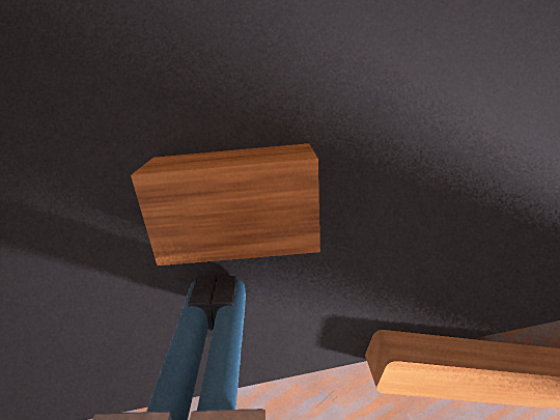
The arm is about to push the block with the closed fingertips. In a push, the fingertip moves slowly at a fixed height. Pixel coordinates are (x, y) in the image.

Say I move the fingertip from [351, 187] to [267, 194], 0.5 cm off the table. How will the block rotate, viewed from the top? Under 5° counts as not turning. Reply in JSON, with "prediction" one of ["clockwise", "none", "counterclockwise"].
{"prediction": "none"}
